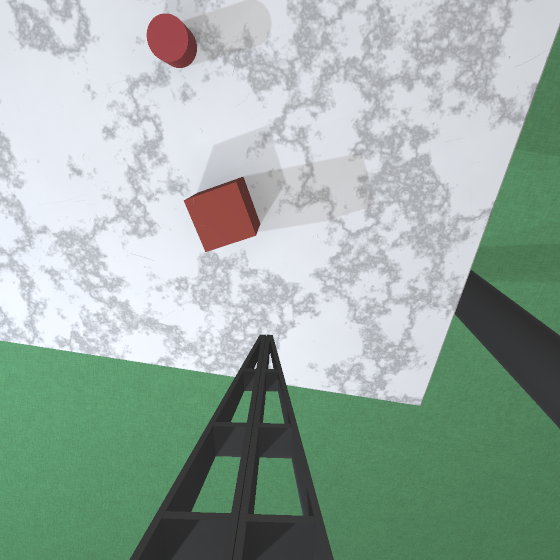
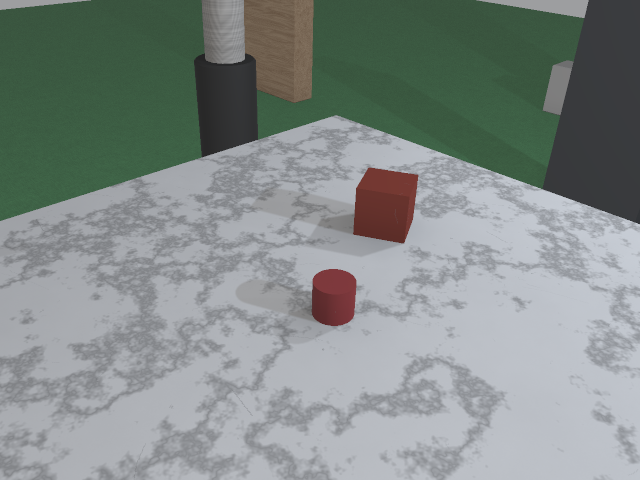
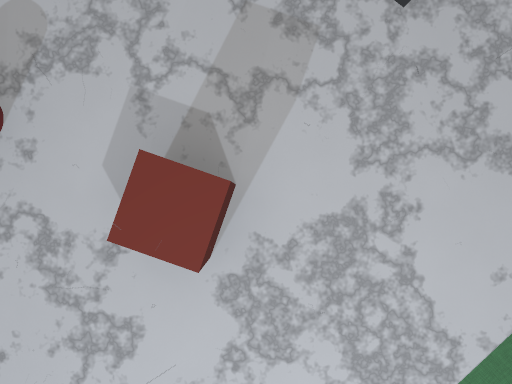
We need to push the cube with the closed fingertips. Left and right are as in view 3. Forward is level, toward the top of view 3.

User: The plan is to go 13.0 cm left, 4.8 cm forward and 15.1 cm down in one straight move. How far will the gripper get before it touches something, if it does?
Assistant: All the way
